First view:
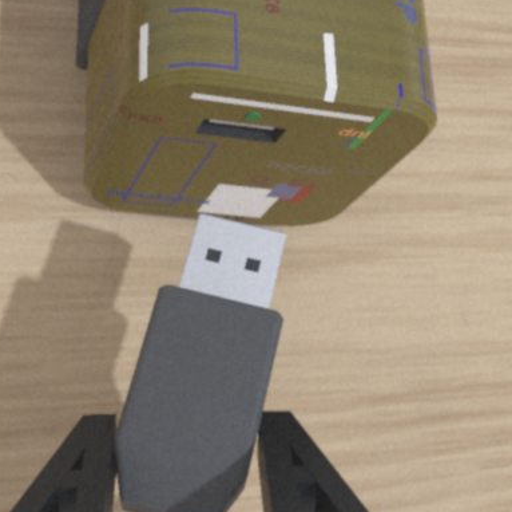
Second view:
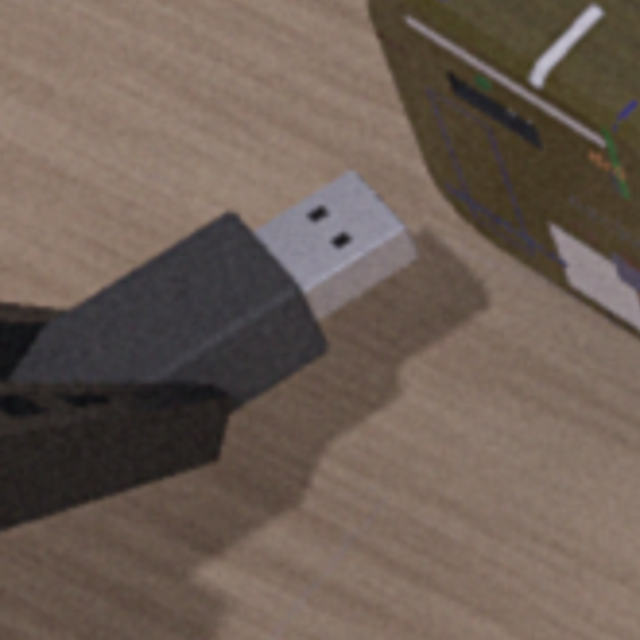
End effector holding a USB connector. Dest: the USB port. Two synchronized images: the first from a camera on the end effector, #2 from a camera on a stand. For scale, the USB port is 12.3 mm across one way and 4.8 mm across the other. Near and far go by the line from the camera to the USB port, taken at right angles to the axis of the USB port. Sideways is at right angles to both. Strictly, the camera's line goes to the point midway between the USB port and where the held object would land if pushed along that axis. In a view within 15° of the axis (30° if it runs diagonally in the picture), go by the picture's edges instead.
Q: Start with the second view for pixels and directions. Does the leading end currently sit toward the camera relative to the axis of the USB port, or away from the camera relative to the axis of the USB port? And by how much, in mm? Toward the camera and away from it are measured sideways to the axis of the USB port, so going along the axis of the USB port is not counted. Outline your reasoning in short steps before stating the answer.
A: The second view: leading end at (387, 211), USB port at (494, 110)
The first view: leading end at (242, 229), USB port at (240, 131)
Let g be the gap along the axis, d the offset away from the second view's camera, and s the offset to the right in the second view
s ≈ -0.7 mm
In the second view it looks 14.3 mm out along the axis: 0.95 g + 0.31 d = 14.3
In the first view it looks -0.2 mm across the axis (right is positive): -0.77 d + 0.64 s = -0.2
Solving: g = 15.2 mm, d = -0.3 mm
So: toward, 0.3 mm
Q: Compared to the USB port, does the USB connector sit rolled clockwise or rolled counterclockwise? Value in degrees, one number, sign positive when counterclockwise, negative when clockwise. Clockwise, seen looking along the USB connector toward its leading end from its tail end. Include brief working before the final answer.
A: Across its leading end, its midline runs from (379, 195) to (394, 227)
Matched to the USB port, that would run from (382, 199) to (391, 223)
So it's rolled about 16° counterclockwise
So: +16
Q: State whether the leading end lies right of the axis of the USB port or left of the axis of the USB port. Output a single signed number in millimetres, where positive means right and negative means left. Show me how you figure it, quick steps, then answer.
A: Leading end at (387, 211), USB port at (494, 110)
Gap along the axis ≈ 15.2 mm
Pushed straight in, it lands at (489, 104)
Its miss has a component of 7.0 px left
Scale that way ≈ 9.93 px/mm
Offset = 7.0 / 9.93 = 0.7 mm
So: -0.7
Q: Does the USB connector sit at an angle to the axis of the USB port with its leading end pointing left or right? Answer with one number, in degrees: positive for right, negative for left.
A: +14
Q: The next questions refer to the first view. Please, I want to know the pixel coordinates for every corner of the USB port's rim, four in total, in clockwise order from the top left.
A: (204, 118), (287, 129), (275, 143), (194, 133)
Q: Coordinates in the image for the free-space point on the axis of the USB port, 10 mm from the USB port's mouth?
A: (242, 196)
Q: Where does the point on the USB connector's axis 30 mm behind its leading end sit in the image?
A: (185, 445)
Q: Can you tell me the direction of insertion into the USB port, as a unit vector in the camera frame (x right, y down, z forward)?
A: [-0.03, -0.92, 0.40]
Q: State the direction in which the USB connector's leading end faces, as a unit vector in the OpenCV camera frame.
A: [0.23, -0.85, 0.48]
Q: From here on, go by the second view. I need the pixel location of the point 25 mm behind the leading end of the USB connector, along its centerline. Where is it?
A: (166, 351)
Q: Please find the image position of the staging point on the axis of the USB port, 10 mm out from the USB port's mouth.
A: (426, 180)
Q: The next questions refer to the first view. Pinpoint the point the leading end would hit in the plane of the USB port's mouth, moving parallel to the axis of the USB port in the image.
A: (239, 128)
